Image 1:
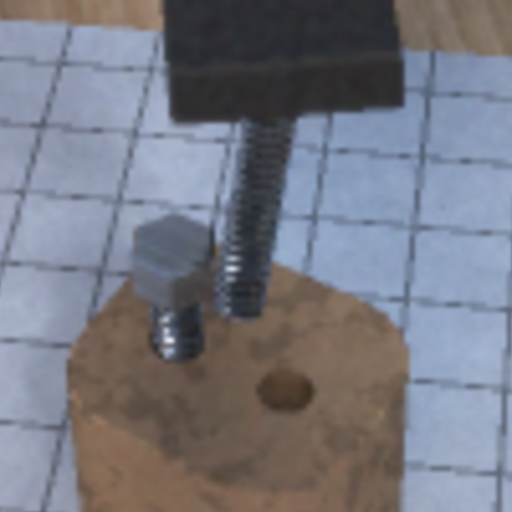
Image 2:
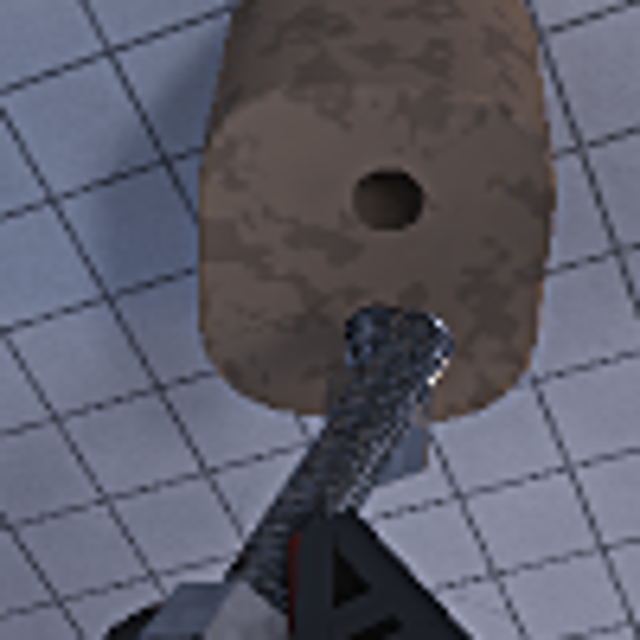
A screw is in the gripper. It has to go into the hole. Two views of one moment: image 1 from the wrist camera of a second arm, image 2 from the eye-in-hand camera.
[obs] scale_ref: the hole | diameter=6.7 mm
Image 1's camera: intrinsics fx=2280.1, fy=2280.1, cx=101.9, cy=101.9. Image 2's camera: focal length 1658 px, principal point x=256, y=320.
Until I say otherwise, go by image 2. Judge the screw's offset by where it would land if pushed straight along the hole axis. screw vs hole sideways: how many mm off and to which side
3 mm, right
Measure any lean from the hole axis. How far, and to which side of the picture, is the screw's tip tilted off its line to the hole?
20° to the right
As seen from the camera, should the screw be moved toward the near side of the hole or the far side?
near
